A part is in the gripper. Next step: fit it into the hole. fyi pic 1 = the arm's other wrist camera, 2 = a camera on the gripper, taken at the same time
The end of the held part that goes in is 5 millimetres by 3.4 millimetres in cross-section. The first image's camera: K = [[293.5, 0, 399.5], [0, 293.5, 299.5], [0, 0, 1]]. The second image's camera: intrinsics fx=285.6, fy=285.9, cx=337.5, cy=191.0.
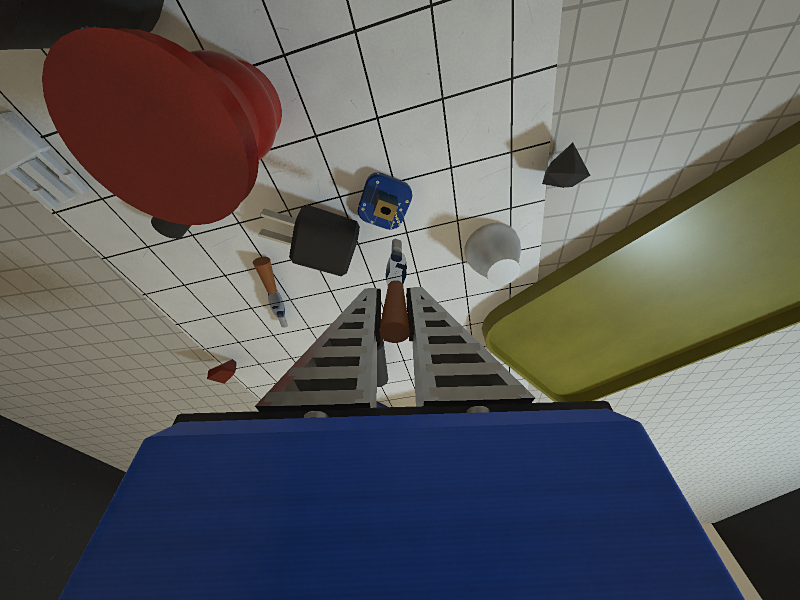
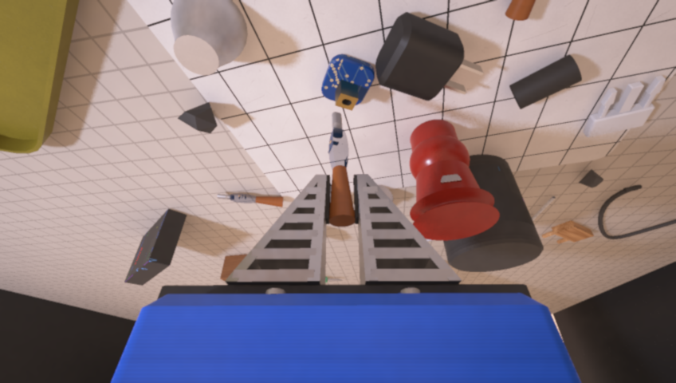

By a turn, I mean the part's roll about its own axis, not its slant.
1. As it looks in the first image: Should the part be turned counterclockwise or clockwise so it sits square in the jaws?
Counterclockwise

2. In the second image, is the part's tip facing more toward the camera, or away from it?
Away

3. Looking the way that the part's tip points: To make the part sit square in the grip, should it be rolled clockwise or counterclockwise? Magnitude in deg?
20.0° counterclockwise
